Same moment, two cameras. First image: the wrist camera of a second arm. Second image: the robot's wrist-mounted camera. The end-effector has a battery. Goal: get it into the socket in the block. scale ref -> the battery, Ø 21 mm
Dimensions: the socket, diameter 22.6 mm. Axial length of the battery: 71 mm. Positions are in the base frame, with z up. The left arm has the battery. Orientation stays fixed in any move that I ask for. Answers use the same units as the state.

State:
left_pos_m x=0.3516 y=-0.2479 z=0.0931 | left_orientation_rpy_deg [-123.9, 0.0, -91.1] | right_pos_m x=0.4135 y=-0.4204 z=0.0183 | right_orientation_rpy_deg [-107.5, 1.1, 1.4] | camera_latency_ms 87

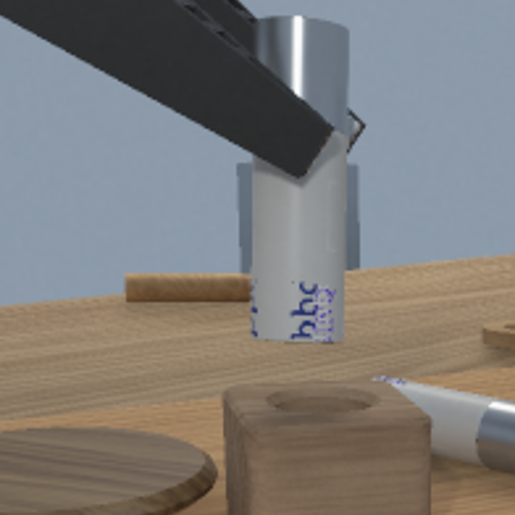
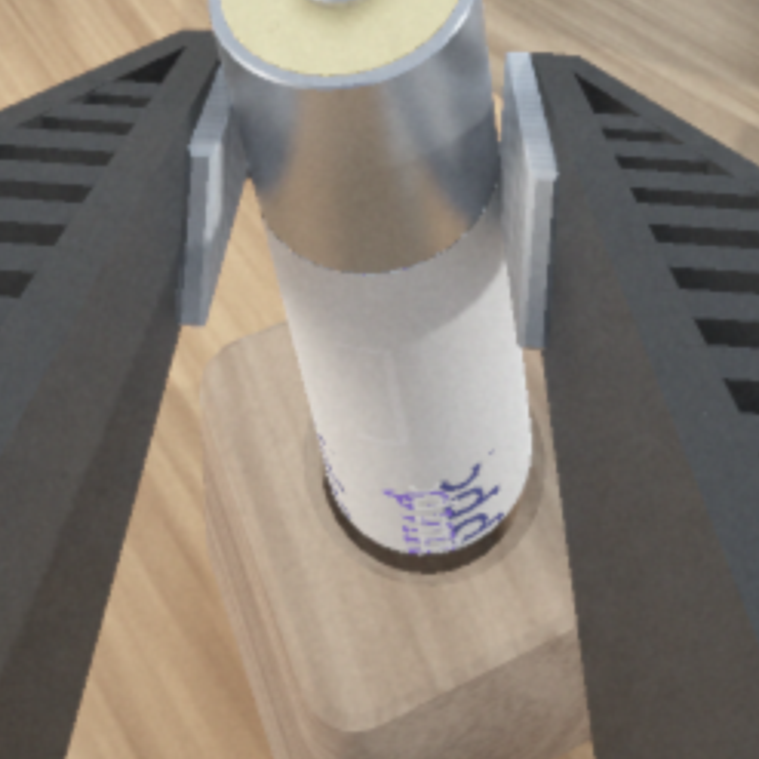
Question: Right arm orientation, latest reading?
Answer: [-107.5, 1.1, 1.4]
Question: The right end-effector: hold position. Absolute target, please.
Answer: x=0.4135 y=-0.4204 z=0.0183
